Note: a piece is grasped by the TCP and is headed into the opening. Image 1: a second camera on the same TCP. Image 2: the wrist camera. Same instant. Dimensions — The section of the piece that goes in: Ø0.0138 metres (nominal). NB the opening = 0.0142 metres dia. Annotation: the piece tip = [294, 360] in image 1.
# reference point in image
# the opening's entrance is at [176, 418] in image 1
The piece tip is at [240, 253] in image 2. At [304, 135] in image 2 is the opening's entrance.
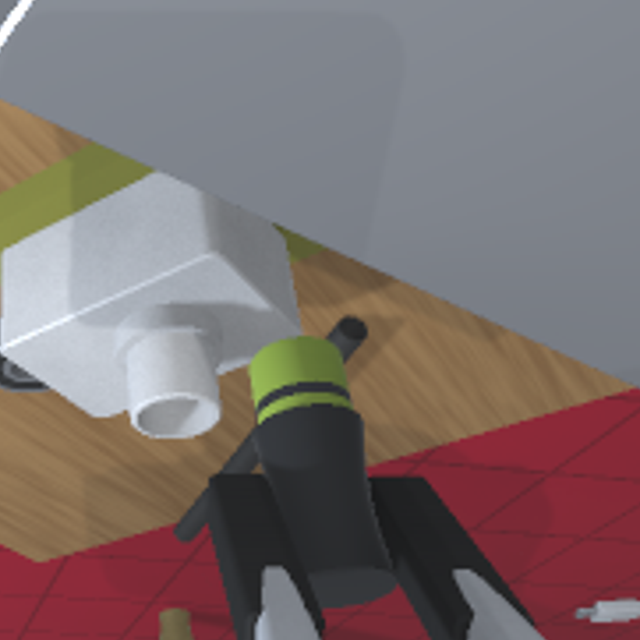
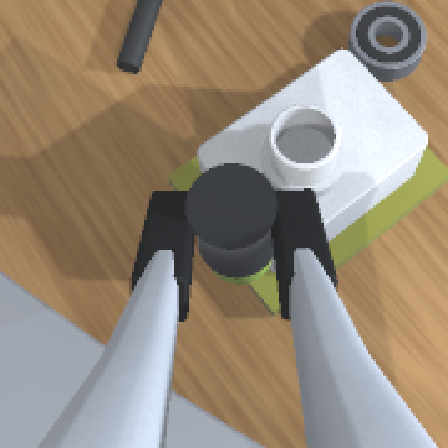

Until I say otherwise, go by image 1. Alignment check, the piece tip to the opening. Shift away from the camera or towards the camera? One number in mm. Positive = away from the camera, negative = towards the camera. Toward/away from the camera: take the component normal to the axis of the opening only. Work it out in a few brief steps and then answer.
Image 1: tip at [294, 360], opening at [176, 418]
Image 2: tip at [240, 253], opening at [304, 135]
Let g be the gap along the axis, d the offset away from image 1's camera, and s the offset to the right in image 1
s ≈ 20.4 mm
In image 1 it looks -7.1 mm out along the axis: 0.87 g + 0.49 d - 0.03 s = -7.1
In image 2 it looks -26.5 mm out along the axis: 0.37 g + 0.89 d - 0.29 s = -26.5
Solving: g = 7.3 mm, d = -26.2 mm
=> 26.2
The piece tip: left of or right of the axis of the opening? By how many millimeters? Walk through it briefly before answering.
Tip at [294, 360], opening at [176, 418]
Gap along the axis ≈ 7.3 mm
Pushed straight in, it lands at [287, 321]
Its miss has a component of 122.7 px right
Scale that way ≈ 6.01 px/mm
Offset = 122.7 / 6.01 = 20.4 mm
=> right, 20.4 mm
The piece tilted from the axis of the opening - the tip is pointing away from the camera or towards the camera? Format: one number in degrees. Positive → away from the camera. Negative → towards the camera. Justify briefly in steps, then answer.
If it were straight, the piece would be seen about 58° from end-on
It's seen about 59° from end-on
Its tail end leans 59 - 58 = 1° away from the camera, so its tip points towards the camera
=> -1
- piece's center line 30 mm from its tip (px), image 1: [328, 546]
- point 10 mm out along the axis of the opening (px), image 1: [180, 467]
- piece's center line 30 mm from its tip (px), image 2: [233, 215]
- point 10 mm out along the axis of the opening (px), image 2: [306, 119]
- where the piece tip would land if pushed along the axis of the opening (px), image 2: [241, 261]
